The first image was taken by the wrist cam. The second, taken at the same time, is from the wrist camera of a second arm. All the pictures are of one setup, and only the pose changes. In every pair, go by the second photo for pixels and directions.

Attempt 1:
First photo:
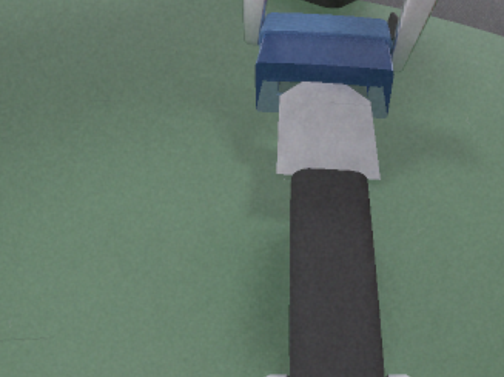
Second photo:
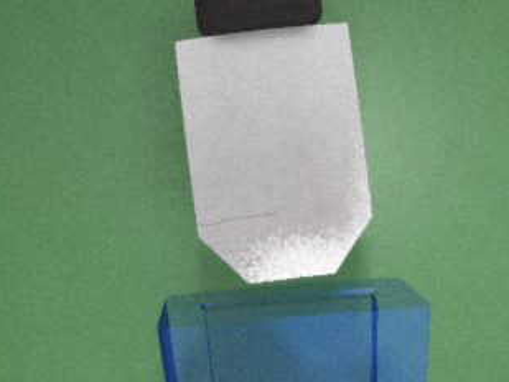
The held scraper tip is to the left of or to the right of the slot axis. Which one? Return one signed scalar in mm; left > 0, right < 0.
-0.4
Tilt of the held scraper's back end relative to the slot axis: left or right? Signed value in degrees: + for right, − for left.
-4
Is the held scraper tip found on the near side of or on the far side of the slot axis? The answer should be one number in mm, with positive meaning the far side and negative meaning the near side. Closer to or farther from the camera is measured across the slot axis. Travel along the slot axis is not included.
-4.7
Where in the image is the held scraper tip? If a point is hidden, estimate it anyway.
(291,277)

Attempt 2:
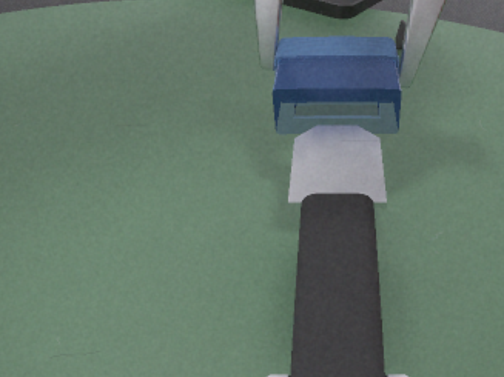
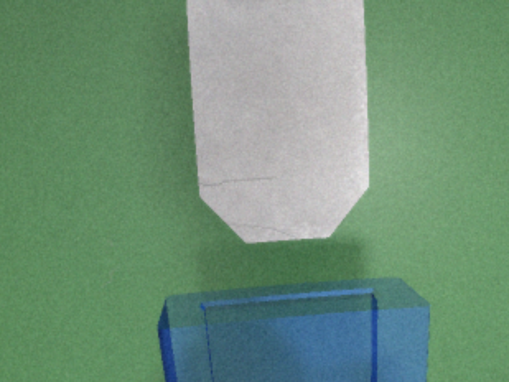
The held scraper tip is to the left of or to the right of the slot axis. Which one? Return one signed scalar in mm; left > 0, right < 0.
0.0
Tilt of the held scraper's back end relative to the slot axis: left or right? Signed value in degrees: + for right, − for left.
0
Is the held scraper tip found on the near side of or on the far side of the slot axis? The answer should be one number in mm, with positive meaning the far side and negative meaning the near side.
0.0
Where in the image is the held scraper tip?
(287,239)

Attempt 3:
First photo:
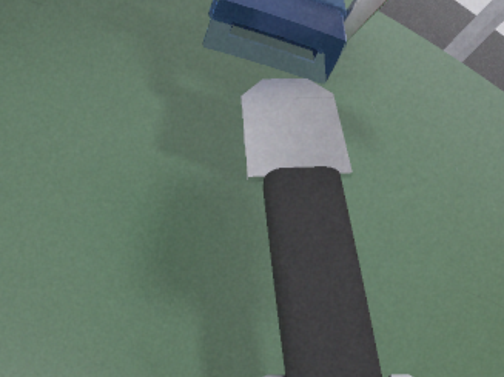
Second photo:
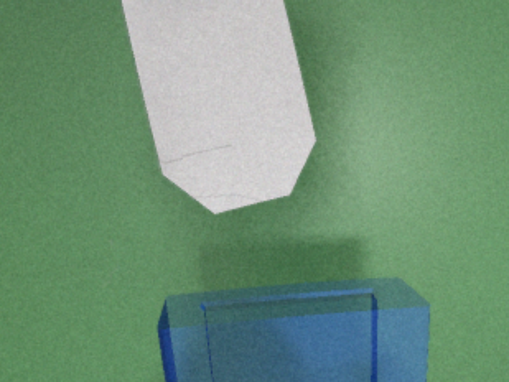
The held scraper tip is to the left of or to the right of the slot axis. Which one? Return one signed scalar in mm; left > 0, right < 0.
5.3
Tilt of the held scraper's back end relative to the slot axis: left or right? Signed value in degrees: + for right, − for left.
-9
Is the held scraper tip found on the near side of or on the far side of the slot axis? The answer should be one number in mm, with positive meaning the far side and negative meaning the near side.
2.8
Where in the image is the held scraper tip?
(252,204)

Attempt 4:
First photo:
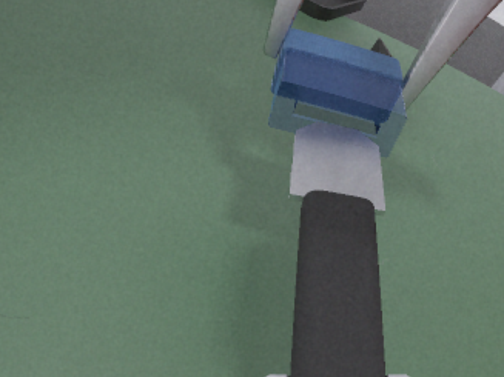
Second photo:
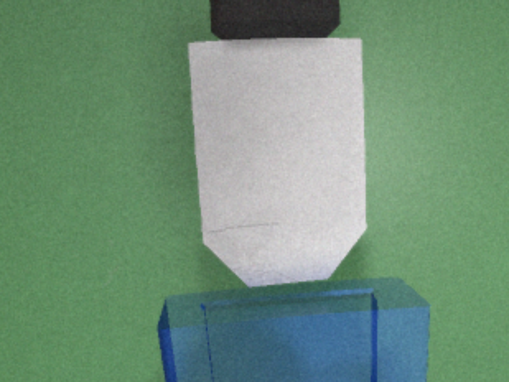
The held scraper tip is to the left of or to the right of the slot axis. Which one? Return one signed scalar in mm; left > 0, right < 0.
0.2
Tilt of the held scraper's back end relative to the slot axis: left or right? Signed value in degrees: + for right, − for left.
0
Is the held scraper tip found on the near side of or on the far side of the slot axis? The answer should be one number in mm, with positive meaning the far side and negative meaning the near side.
0.8
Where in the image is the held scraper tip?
(288,282)

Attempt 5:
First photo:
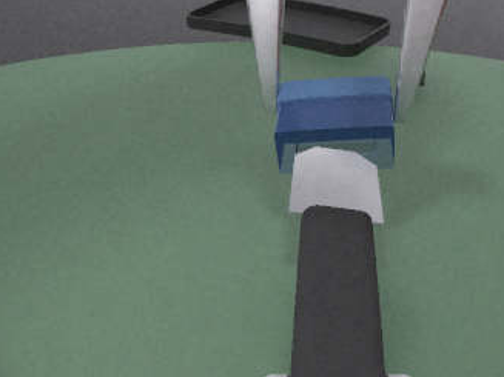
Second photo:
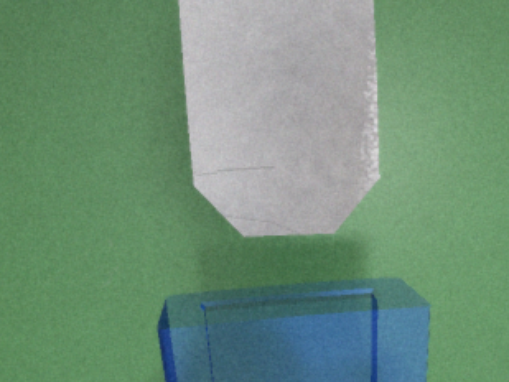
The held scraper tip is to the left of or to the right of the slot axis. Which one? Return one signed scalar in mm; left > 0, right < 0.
-0.2
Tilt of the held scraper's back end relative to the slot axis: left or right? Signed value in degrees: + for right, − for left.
0
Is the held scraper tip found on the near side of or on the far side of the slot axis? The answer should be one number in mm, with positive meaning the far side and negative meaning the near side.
-7.0
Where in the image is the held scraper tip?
(288,234)
